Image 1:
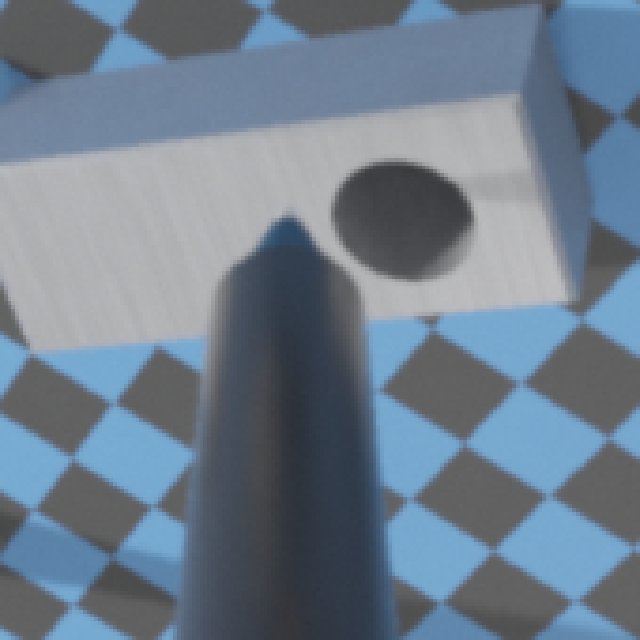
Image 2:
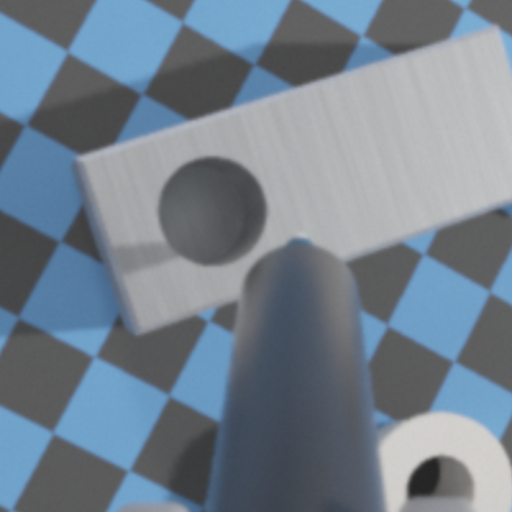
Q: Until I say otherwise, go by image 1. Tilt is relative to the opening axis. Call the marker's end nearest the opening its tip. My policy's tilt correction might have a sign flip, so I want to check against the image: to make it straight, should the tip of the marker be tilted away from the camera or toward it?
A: The tip should be tilted toward the camera.
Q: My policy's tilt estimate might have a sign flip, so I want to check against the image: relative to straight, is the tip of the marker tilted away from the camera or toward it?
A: The tip is tilted away from the camera.
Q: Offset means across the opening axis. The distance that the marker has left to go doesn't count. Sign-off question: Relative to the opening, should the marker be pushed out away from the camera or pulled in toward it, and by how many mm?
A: Out away from the camera, 1.4 mm
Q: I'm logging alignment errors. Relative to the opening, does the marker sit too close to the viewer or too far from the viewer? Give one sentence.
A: It sits too close to the viewer.
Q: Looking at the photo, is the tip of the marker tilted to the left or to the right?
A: To the left.
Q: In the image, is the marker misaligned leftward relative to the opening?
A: Yes
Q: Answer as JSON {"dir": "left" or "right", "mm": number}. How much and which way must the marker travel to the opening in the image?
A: {"dir": "right", "mm": 15.1}
